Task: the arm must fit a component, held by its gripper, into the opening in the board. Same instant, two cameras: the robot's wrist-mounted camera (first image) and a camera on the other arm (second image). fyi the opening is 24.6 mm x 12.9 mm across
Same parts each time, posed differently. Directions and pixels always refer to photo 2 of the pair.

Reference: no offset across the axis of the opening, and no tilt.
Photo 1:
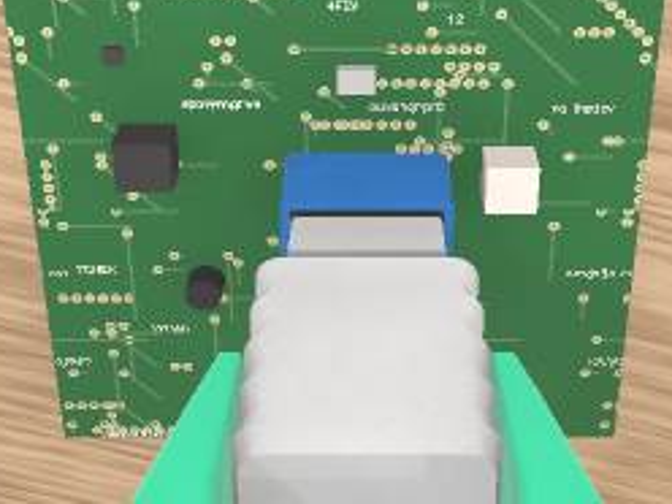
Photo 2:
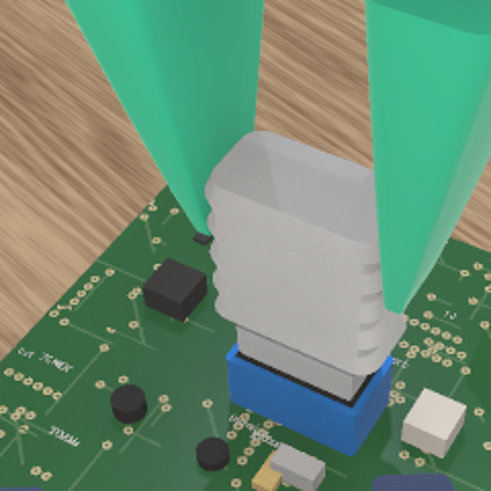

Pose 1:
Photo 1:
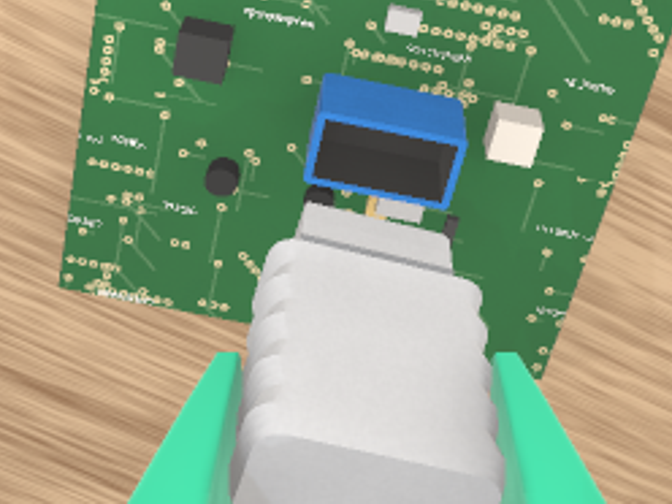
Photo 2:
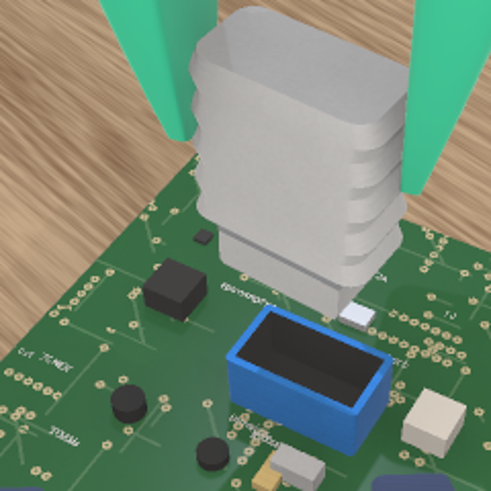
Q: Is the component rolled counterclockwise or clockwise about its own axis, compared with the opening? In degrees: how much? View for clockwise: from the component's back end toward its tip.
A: Clockwise, 4°
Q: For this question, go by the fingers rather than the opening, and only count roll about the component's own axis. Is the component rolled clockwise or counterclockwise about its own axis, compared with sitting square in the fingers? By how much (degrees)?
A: Clockwise, 16°
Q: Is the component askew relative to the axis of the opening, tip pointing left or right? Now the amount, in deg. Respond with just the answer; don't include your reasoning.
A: Left, 2°
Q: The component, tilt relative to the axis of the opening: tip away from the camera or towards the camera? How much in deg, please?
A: 0°
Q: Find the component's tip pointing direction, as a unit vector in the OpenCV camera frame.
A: [-0.02, 0.60, 0.80]
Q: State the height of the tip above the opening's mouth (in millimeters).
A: 22 mm

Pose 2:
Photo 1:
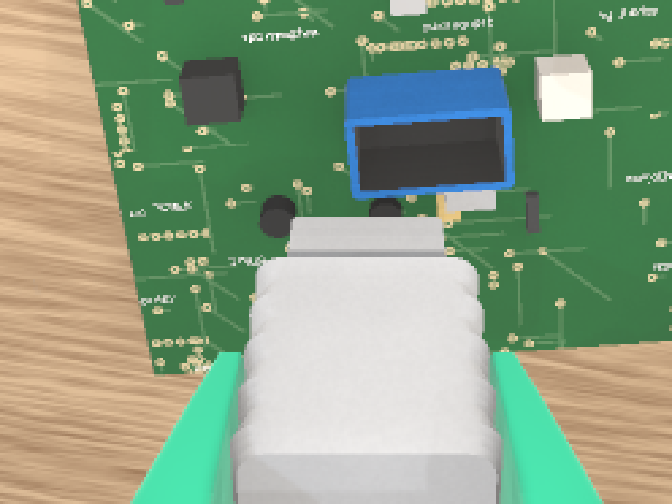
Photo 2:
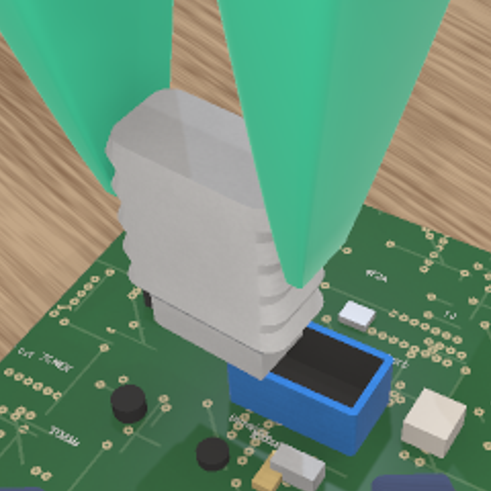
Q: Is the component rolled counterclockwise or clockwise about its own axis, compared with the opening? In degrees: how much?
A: Clockwise, 5°
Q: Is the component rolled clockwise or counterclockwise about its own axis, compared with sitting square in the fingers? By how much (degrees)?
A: 0°
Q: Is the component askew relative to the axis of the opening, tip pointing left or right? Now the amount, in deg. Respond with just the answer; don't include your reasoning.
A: 0°
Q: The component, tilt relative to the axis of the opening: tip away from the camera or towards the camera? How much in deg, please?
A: 0°
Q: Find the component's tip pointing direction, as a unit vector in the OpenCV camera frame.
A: [0.01, 0.60, 0.80]
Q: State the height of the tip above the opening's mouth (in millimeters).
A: 10 mm

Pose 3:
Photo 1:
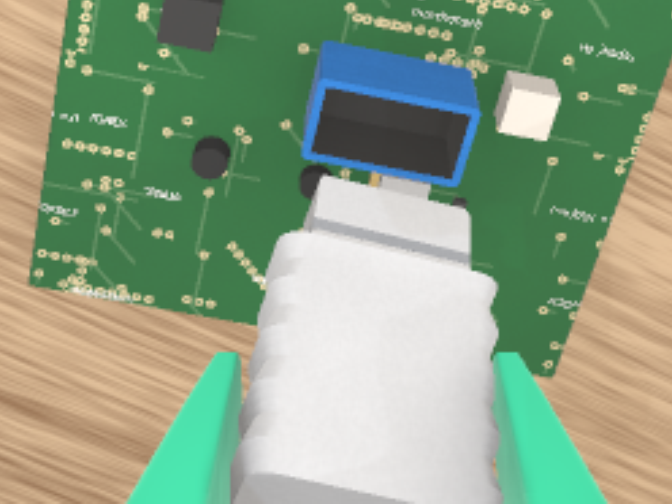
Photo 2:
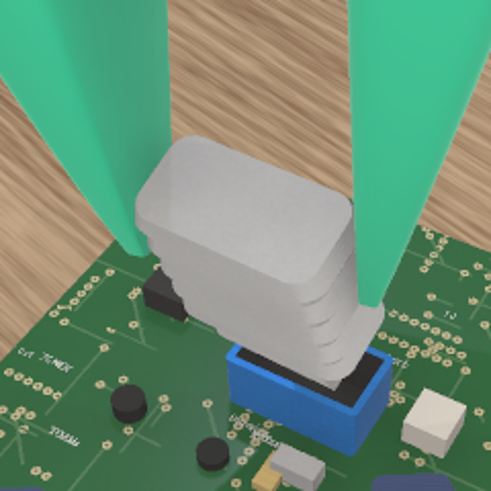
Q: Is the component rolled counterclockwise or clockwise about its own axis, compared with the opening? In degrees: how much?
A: Clockwise, 2°
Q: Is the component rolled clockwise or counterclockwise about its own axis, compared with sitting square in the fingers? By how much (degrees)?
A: Clockwise, 15°
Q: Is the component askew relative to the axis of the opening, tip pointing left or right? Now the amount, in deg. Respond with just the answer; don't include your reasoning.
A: Right, 10°
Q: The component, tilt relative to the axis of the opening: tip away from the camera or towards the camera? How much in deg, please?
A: Away, 14°
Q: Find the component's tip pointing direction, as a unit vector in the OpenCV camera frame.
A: [0.18, 0.38, 0.91]
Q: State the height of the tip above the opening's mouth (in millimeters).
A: 12 mm

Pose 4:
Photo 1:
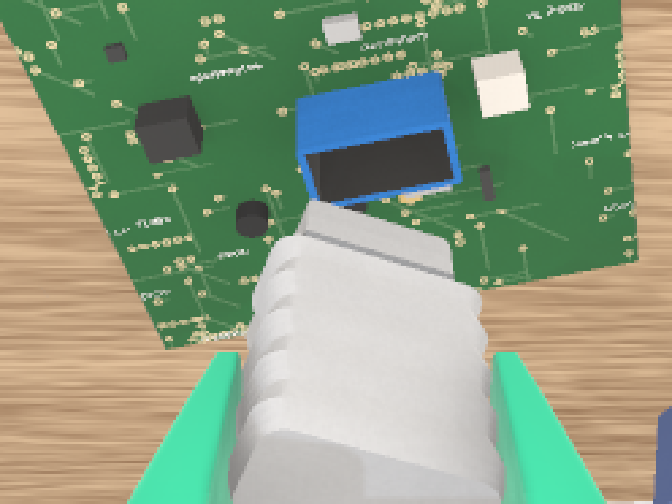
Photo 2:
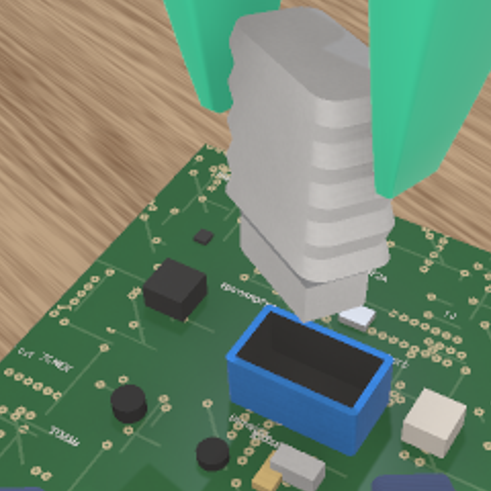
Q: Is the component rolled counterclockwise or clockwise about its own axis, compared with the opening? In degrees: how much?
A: Clockwise, 32°
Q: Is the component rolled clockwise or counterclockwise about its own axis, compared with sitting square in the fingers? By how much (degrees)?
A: Clockwise, 20°
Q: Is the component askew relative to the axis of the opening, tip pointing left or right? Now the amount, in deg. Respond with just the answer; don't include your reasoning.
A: Left, 4°
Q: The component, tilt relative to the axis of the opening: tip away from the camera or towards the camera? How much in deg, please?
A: Towards, 10°
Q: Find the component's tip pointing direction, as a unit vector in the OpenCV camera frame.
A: [-0.06, 0.73, 0.68]
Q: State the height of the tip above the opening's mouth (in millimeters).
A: 18 mm

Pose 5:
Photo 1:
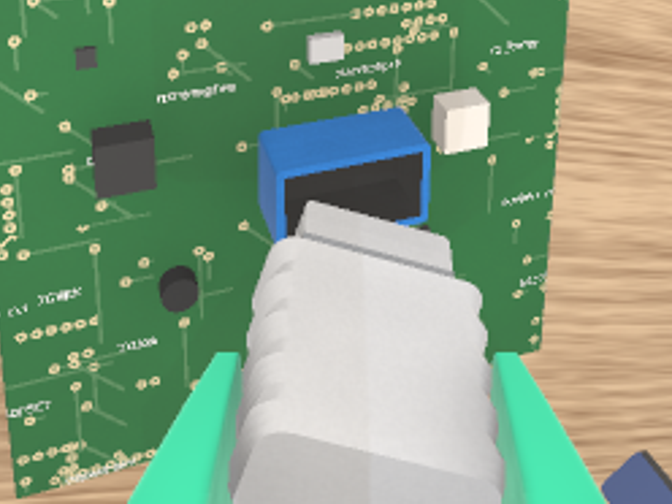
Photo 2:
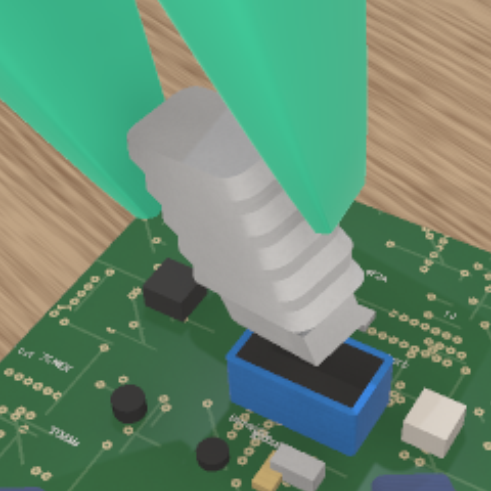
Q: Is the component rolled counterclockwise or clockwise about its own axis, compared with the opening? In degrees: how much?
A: Clockwise, 17°
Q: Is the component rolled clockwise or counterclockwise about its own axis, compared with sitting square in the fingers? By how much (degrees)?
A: Clockwise, 18°
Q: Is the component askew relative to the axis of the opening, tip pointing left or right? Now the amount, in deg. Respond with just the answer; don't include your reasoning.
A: Right, 19°
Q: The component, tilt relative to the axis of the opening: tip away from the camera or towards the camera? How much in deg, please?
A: Towards, 7°
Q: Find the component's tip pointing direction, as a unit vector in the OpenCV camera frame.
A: [0.33, 0.66, 0.68]
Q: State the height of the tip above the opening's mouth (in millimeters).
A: 10 mm
